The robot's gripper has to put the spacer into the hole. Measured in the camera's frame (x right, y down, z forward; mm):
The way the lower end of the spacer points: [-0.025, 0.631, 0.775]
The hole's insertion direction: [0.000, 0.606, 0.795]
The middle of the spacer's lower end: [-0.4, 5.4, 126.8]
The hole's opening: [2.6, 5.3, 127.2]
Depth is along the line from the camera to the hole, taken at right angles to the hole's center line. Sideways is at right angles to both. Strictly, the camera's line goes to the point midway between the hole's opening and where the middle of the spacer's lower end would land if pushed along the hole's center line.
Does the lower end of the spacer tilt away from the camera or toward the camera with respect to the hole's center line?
Toward
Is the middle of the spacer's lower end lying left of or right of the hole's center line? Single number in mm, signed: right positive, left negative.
-3
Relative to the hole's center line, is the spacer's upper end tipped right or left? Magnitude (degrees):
Right, 1 degree
